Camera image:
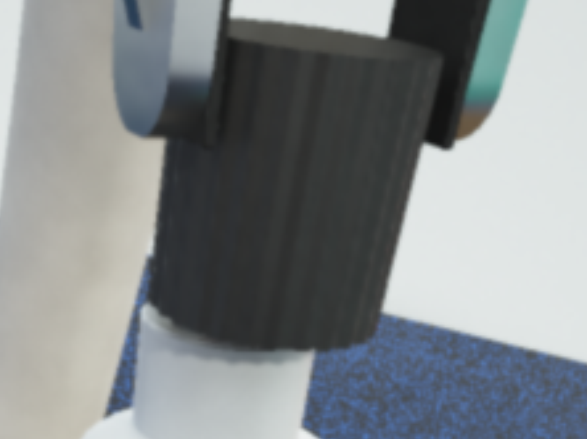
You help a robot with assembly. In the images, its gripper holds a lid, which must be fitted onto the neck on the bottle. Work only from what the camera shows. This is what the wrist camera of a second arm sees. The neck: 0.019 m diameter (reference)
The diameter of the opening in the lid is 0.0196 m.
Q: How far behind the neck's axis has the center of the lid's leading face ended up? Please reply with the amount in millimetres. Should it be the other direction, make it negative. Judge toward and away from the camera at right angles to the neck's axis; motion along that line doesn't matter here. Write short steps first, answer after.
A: Leading end at (261, 308), neck at (229, 316)
Gap along the axis ≈ 3.0 mm
Pushed straight on, it lands at (257, 337)
Its miss has a component of 17.5 px toward the viewer
Scale that way ≈ 3.07 px/mm
Offset = 17.5 / 3.07 = 5.7 mm
Answer: -5.7
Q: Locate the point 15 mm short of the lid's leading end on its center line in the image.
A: (290, 150)
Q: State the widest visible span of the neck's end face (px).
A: 177 px
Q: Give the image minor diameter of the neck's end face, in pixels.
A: 56 px
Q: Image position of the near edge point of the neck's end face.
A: (224, 346)
